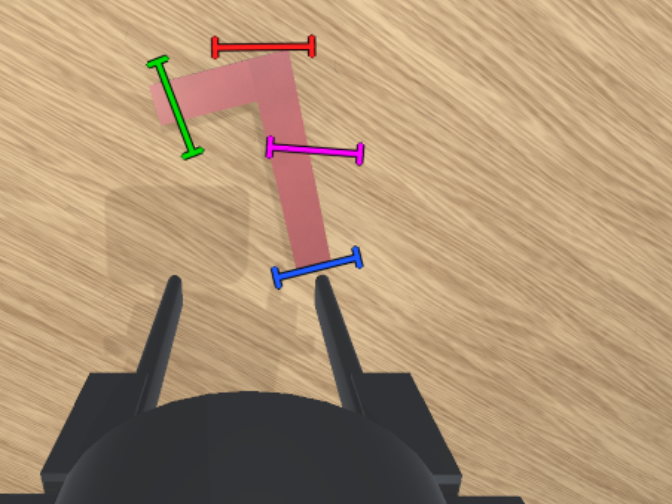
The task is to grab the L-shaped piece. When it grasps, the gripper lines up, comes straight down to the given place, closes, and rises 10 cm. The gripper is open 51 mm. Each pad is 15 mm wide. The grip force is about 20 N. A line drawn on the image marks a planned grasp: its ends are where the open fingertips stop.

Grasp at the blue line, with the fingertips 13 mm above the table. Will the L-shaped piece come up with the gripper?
No
